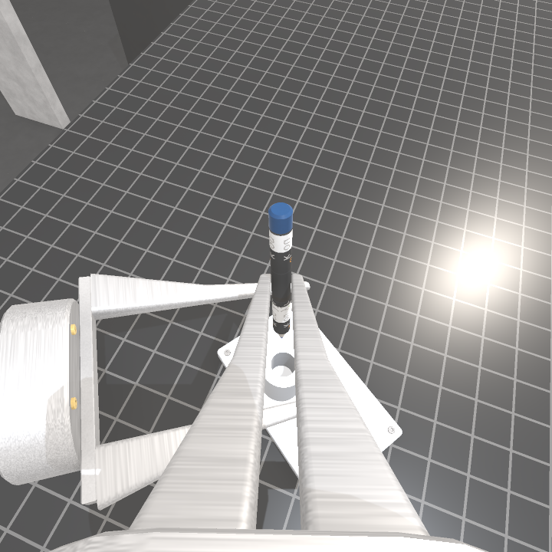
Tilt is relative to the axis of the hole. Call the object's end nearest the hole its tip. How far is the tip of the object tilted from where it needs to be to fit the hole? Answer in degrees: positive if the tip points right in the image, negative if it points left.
+4°

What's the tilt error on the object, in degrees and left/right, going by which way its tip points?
4° right

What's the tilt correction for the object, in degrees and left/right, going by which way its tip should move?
4° left

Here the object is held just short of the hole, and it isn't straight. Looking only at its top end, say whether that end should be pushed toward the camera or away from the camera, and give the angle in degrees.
Toward the camera, 7°

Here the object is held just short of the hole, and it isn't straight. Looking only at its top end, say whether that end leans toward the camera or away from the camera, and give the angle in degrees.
Away from the camera, 7°

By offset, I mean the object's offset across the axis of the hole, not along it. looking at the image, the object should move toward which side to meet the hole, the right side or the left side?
the right side

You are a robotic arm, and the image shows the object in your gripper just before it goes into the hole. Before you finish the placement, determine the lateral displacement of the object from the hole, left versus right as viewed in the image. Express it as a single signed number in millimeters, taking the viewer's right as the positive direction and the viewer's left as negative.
-3 mm

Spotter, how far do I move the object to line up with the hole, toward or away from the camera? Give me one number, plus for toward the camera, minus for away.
+14 mm

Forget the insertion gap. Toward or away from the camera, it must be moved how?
Toward the camera

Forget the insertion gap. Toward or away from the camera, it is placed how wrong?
Too far away from the camera
